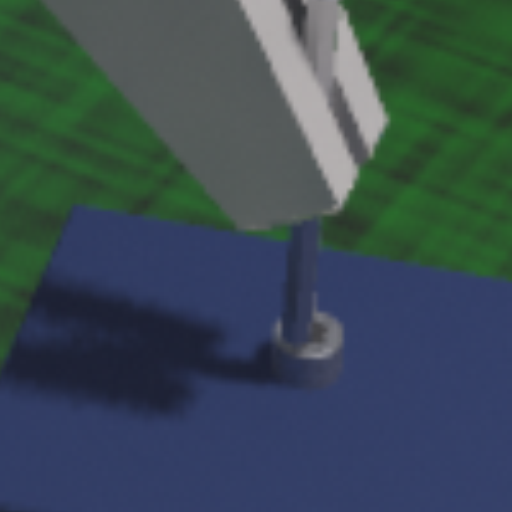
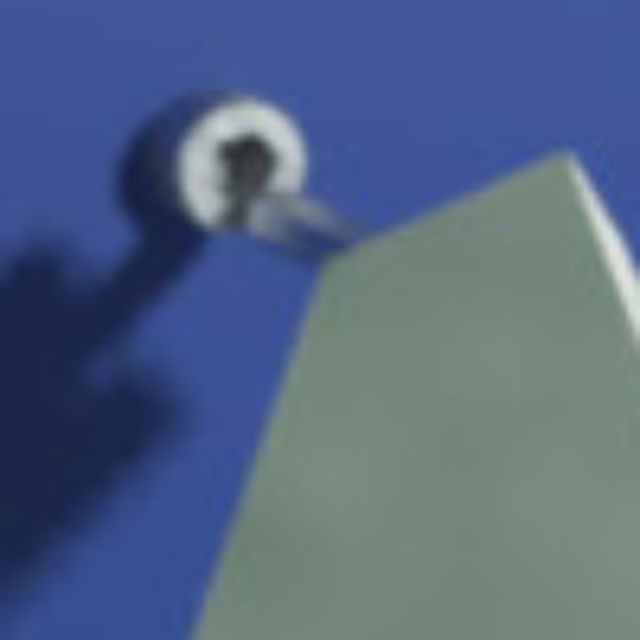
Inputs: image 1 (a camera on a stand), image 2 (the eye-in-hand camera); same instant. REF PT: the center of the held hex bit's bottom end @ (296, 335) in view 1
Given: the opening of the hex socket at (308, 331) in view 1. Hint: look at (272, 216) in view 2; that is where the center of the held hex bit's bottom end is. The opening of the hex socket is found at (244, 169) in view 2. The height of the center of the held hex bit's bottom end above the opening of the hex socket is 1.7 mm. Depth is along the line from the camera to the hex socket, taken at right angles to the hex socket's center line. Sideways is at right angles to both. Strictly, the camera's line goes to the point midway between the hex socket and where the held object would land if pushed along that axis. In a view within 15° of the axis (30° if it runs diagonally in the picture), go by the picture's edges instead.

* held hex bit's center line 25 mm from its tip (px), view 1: (308, 188)
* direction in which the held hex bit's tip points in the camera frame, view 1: [-0.11, 0.69, 0.72]
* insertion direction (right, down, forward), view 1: [-0.08, 0.73, 0.68]
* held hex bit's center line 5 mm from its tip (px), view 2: (309, 234)
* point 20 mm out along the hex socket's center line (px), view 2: (385, 239)
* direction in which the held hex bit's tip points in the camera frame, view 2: [-0.55, -0.21, 0.81]
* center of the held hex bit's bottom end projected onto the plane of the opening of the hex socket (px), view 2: (261, 210)
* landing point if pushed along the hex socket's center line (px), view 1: (295, 345)
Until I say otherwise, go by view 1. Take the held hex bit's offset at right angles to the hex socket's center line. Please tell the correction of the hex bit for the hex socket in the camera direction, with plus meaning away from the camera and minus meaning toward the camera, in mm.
+2.7 mm
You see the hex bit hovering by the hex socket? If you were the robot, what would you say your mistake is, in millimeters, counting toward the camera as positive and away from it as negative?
+2.7 mm
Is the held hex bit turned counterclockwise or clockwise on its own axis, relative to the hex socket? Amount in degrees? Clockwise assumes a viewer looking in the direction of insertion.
3° counterclockwise
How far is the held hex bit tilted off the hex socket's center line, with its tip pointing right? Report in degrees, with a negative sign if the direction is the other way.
-1
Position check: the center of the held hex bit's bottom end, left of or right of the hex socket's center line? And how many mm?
1.5 mm left
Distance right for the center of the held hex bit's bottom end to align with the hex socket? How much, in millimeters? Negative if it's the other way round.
1.5
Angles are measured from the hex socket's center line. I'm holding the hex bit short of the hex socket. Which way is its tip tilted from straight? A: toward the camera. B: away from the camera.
B
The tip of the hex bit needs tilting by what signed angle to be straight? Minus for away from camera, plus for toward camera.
+3°
